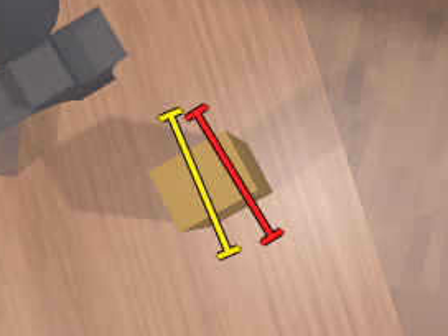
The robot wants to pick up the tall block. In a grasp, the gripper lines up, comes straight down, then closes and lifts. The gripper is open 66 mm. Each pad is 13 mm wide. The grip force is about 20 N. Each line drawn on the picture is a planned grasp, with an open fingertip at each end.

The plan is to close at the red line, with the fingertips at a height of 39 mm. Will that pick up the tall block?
Yes
